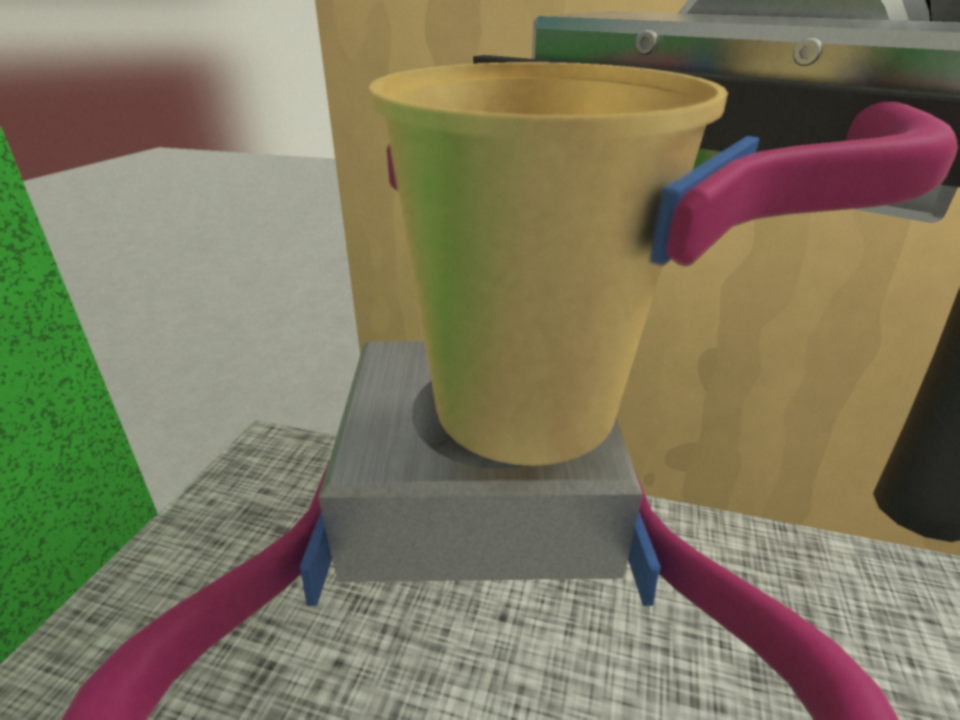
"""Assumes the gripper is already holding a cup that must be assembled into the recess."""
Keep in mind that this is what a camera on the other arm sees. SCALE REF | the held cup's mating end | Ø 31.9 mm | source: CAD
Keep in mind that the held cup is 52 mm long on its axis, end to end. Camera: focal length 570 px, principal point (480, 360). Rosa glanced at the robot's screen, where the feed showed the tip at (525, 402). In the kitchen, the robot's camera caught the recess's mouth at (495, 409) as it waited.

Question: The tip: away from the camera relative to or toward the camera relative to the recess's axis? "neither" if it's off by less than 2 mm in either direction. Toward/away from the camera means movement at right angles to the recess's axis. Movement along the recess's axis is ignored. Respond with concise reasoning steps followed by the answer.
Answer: Tip at (525, 402), recess at (495, 409)
Gap along the axis ≈ 10.1 mm
Pushed straight in, it lands at (522, 444)
Its miss has a component of 34.3 px toward the camera
Scale that way ≈ 3.29 px/mm
Offset = 34.3 / 3.29 = 10.4 mm
Final answer: Toward

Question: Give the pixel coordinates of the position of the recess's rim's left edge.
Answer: (412, 405)

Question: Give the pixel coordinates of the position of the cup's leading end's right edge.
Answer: (614, 406)

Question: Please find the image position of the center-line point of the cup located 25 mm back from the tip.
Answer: (532, 275)

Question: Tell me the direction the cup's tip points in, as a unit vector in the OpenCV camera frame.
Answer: [0.00, 0.83, 0.55]
